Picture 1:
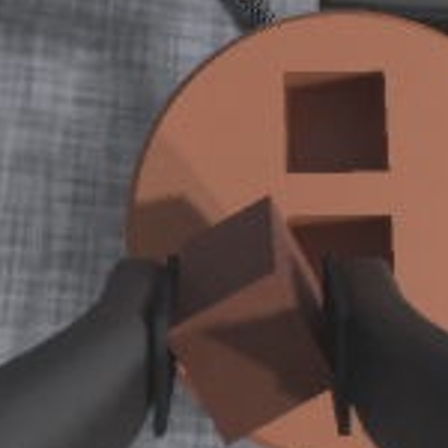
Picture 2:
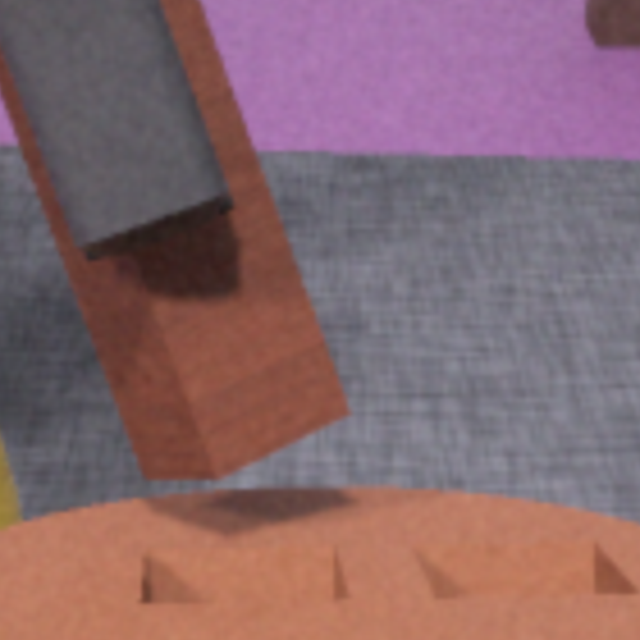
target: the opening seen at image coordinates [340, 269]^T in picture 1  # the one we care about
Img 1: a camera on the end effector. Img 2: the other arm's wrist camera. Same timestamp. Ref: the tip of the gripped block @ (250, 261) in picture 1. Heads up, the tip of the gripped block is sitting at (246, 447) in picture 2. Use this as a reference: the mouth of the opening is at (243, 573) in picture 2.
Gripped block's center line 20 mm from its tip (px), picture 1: (250, 298)
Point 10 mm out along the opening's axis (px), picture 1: (346, 264)
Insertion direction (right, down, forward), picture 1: [0.00, 0.35, 0.94]
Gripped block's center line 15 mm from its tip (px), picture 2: (192, 301)
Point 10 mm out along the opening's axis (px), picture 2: (242, 460)
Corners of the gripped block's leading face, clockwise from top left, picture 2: (144, 478), (271, 416), (351, 414), (217, 481)
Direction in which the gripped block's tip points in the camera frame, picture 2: [0.34, 0.94, 0.07]
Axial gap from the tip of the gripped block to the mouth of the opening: 8.2 mm
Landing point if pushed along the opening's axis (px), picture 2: (246, 531)
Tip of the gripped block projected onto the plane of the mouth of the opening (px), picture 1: (250, 265)
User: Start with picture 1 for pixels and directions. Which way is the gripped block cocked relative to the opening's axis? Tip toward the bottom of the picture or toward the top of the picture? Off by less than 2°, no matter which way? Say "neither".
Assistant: Up
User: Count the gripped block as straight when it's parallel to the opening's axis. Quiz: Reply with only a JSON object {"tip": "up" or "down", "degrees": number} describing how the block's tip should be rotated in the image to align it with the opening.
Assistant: {"tip": "down", "degrees": 20}
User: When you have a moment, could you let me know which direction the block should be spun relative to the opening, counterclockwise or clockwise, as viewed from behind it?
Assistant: Clockwise
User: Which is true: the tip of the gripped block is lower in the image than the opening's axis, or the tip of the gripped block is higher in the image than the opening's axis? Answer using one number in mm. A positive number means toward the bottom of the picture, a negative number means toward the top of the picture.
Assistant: -0.6
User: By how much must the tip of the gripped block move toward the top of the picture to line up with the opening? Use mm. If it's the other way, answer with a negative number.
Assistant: -0.6
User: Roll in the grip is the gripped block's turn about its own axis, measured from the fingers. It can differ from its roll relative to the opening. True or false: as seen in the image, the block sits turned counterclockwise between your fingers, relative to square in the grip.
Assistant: True
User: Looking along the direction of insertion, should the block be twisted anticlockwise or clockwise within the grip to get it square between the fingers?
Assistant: clockwise
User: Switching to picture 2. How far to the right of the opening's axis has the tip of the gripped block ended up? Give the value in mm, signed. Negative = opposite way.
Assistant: 0.3
